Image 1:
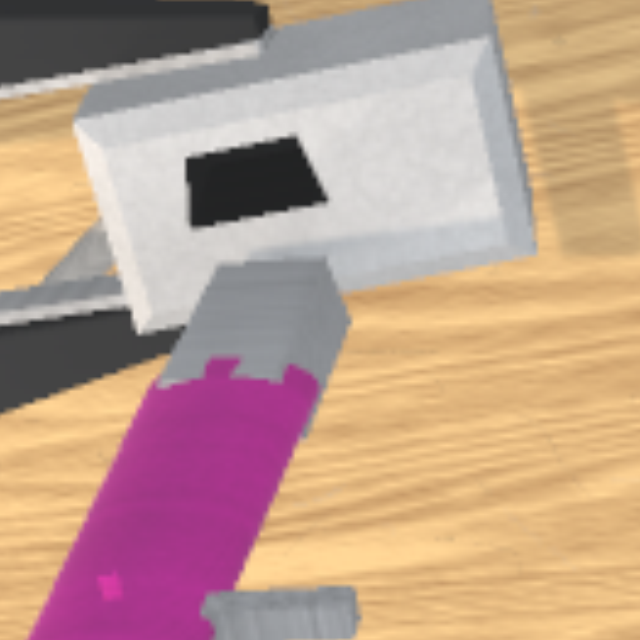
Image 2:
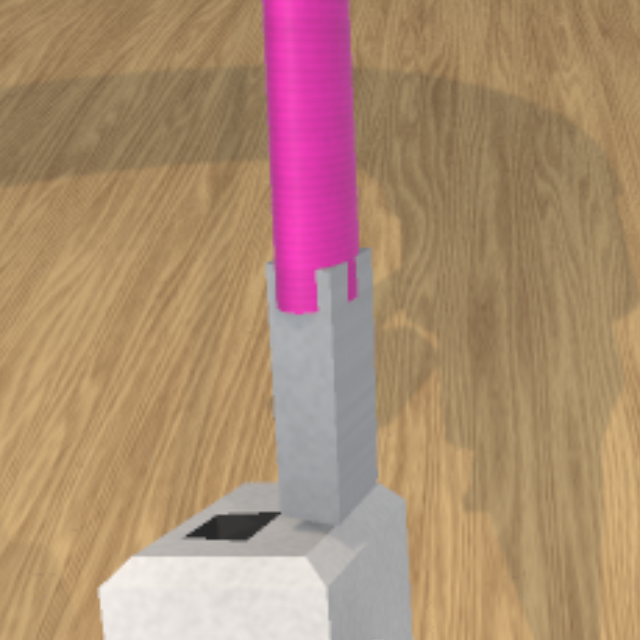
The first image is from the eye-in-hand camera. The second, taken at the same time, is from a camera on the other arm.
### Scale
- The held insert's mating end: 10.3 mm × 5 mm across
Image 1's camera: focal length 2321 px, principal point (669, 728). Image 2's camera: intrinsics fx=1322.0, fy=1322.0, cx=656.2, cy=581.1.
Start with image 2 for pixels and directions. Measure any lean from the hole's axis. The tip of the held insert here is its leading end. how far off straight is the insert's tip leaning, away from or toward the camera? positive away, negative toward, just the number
+9°
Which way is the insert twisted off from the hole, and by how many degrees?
Clockwise, 5°
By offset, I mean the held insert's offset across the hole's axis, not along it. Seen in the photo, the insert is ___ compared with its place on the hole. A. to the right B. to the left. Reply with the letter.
A
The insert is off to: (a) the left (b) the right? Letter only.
b
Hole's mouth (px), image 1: (250, 181)
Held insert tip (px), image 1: (279, 290)
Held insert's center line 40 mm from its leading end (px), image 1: (151, 570)
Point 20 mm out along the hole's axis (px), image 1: (226, 272)
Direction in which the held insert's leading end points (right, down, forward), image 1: [0.05, -0.57, 0.82]
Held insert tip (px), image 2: (329, 501)
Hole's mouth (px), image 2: (233, 525)
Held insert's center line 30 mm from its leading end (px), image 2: (311, 104)
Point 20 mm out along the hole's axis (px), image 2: (210, 269)
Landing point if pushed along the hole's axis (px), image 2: (330, 525)
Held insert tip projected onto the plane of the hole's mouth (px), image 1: (280, 282)
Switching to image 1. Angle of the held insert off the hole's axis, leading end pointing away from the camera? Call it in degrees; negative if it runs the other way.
-7
